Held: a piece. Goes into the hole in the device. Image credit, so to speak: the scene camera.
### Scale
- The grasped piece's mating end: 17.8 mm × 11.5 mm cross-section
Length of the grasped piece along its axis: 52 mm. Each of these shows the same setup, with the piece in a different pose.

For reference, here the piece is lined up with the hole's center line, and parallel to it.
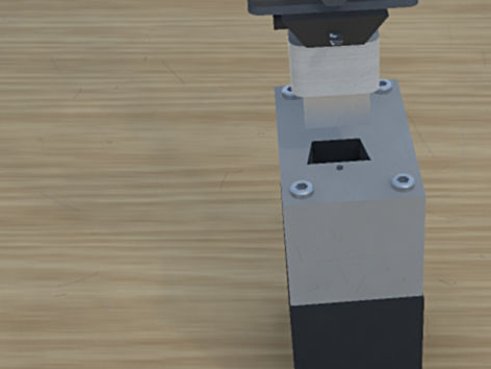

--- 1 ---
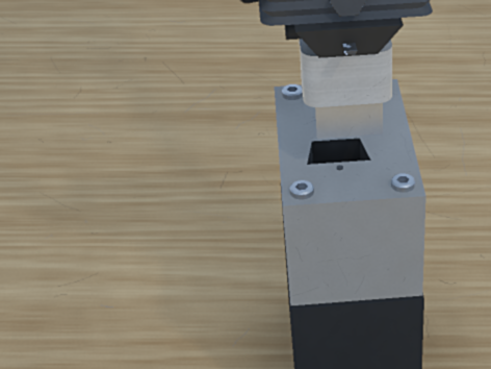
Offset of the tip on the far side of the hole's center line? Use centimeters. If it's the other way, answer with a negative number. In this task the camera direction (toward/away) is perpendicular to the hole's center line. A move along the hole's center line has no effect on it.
-0.46
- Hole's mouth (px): (337, 150)

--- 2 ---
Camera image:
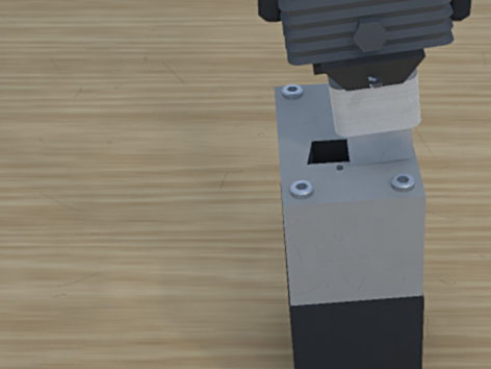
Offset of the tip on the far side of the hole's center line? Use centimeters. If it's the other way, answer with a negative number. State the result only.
-0.19
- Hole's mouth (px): (337, 150)

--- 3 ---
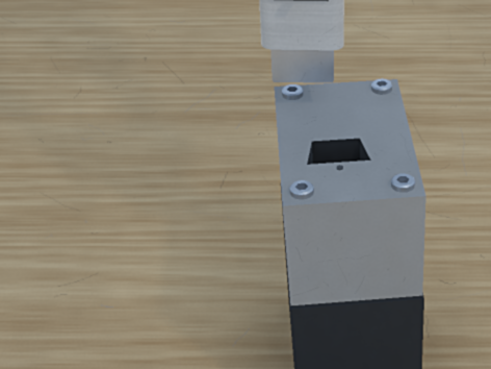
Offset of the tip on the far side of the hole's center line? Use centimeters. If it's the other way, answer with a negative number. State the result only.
2.47
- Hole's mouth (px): (337, 150)

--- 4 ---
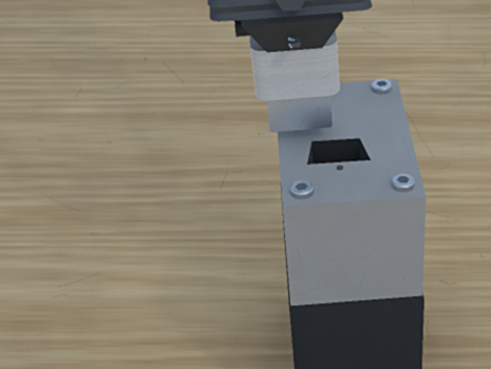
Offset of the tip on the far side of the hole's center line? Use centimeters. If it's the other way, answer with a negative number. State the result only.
1.03
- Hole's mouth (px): (337, 150)

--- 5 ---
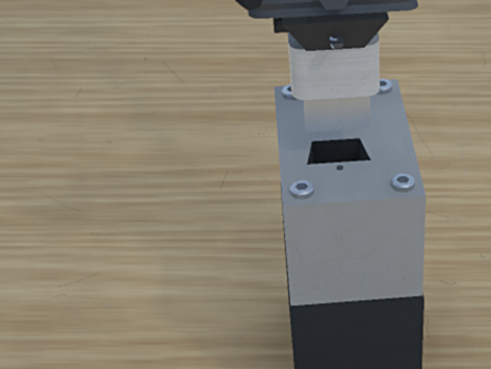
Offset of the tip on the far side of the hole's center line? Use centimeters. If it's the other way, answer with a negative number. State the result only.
-0.01
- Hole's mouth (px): (337, 150)

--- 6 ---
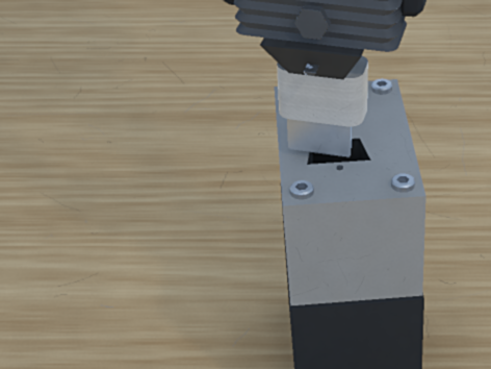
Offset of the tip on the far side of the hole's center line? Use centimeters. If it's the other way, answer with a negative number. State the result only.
0.12
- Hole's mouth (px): (337, 150)

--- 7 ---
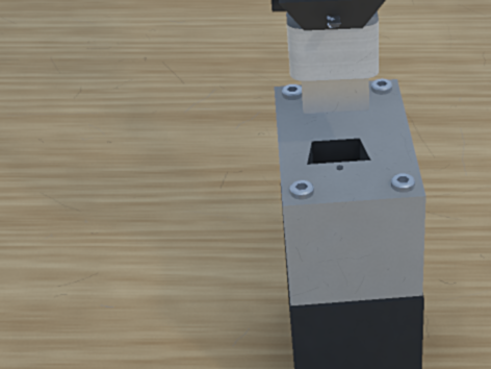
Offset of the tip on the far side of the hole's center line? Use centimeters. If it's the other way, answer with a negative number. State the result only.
0.00
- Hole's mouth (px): (337, 150)
